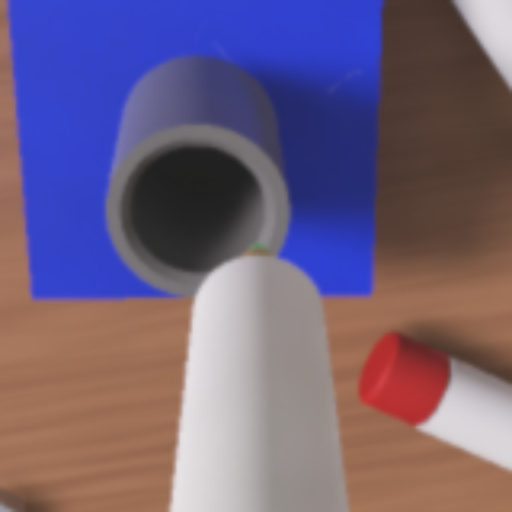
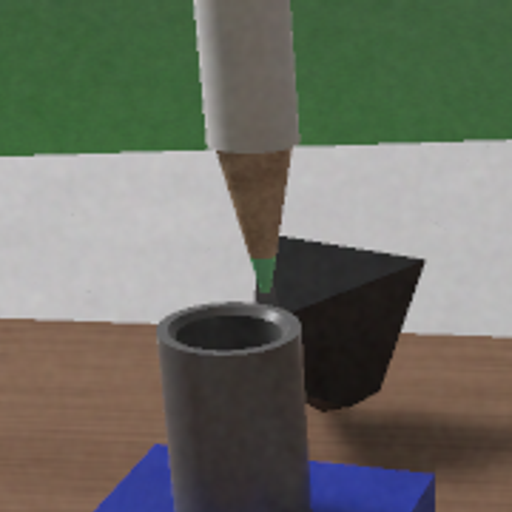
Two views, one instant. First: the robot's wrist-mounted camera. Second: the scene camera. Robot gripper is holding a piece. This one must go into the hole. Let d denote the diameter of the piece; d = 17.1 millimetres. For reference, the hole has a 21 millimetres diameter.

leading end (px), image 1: (258, 248)
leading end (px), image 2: (265, 291)
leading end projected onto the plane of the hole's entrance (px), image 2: (268, 336)
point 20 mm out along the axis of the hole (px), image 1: (197, 261)
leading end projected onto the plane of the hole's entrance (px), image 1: (256, 227)
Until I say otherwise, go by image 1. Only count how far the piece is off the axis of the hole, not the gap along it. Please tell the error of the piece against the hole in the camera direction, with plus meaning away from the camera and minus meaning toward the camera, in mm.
+2 mm
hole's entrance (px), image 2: (228, 327)
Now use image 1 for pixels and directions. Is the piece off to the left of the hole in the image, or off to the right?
It's off to the right.
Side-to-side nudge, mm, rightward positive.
-9 mm
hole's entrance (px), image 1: (198, 213)
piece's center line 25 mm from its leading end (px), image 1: (258, 307)
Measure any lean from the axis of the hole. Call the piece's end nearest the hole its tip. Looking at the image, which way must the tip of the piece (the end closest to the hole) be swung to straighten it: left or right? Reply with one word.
left
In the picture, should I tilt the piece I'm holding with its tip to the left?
Yes
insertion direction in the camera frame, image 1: [-0.09, -0.45, 0.89]
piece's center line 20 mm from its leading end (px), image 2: (257, 189)
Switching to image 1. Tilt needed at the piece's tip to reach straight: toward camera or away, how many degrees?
Toward, 3°
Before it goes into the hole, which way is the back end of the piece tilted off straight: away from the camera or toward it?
The back end is tilted 3° toward the camera.
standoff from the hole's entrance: 9 mm
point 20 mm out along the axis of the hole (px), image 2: (221, 230)
